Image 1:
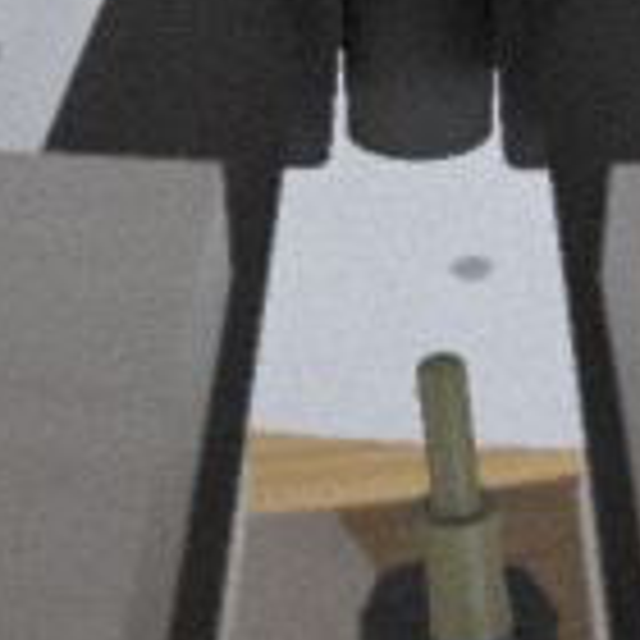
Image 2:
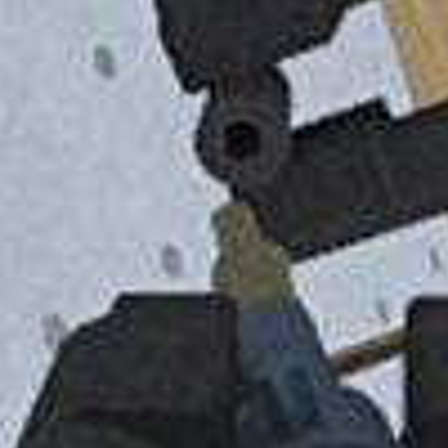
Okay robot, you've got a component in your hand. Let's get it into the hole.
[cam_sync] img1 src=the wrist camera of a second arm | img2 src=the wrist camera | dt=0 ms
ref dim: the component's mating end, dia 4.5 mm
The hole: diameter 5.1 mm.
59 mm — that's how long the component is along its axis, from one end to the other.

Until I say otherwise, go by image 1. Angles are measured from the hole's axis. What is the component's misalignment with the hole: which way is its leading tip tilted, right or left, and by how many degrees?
Left, 5.5 degrees
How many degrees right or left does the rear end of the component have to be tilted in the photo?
5.5° left.
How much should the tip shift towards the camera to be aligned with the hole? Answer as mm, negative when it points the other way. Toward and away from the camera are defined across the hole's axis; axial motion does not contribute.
0
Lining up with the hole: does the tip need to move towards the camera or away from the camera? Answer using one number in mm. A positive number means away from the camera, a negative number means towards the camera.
0
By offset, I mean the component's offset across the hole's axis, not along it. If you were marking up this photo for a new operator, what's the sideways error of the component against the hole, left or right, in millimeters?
Right, 2 mm
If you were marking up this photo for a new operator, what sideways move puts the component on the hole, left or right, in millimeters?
Left, 2 mm
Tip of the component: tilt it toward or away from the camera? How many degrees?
Toward, 9.2°
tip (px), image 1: (440, 361)
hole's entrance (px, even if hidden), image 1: (419, 127)
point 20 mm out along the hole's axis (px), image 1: (420, 327)
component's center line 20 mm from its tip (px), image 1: (461, 541)
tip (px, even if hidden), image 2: (230, 219)
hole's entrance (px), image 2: (241, 142)
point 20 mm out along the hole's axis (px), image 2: (230, 192)
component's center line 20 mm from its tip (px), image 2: (256, 293)
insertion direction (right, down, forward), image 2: [0.01, -0.27, 0.96]
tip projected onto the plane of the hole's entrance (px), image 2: (243, 155)
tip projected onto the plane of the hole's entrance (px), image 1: (440, 125)
